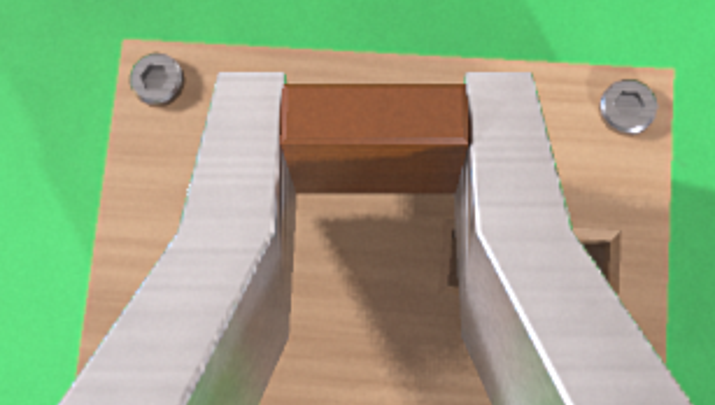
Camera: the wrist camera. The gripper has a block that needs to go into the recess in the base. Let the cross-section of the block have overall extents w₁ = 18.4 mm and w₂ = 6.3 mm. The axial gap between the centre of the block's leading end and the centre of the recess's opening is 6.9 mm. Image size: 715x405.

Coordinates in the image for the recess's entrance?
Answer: (529,262)
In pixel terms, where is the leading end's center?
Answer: (375,169)
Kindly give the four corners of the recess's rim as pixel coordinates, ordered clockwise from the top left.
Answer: (452,227), (611,239), (609,297), (447,285)
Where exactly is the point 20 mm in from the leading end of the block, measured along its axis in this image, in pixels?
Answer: (374,113)
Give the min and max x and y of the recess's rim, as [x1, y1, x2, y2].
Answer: [447, 227, 611, 297]
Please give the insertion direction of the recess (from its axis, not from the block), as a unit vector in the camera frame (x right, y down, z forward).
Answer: [0.08, 0.21, 0.97]
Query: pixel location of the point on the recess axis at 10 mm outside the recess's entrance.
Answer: (535,250)
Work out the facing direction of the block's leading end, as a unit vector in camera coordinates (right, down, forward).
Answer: [0.01, 0.27, 0.96]
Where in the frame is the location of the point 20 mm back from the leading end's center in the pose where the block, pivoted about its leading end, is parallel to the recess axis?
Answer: (359,124)
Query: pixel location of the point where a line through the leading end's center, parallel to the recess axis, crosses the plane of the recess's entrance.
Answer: (380,181)
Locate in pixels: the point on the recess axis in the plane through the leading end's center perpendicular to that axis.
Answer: (533,254)
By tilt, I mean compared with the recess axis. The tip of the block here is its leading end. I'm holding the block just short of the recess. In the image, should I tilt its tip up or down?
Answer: Up
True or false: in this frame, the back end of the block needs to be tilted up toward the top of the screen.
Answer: False
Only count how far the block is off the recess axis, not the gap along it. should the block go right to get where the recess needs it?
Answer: yes
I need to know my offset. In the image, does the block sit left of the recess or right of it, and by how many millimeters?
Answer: Left of it, 18.0 mm
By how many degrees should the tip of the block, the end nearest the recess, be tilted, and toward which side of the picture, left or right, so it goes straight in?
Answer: 4.4° to the right
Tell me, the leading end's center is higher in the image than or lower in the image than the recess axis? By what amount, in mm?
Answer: higher, 10.2 mm
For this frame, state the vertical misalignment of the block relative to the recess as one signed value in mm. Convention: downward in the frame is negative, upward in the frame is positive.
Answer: +10.2 mm
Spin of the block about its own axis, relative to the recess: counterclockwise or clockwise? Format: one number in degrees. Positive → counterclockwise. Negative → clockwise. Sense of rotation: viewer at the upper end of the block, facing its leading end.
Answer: +5.0
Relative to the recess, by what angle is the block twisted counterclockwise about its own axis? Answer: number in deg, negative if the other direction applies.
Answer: +5.0
